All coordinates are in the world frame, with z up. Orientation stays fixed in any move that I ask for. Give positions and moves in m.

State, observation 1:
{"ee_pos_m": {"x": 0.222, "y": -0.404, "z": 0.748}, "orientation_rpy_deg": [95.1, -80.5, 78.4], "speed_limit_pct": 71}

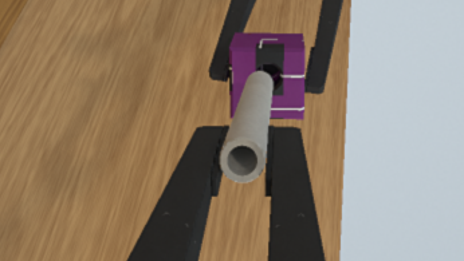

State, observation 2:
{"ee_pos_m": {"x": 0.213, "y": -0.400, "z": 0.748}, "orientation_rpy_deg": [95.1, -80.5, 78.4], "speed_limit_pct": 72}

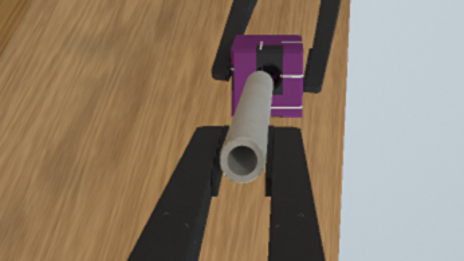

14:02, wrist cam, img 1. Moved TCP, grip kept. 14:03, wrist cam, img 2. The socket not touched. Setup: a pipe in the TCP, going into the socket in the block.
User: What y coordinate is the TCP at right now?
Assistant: -0.400 m
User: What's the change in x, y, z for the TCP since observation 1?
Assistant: {"x": -0.009, "y": 0.004, "z": 0.000}
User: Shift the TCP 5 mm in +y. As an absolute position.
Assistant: {"x": 0.213, "y": -0.395, "z": 0.748}
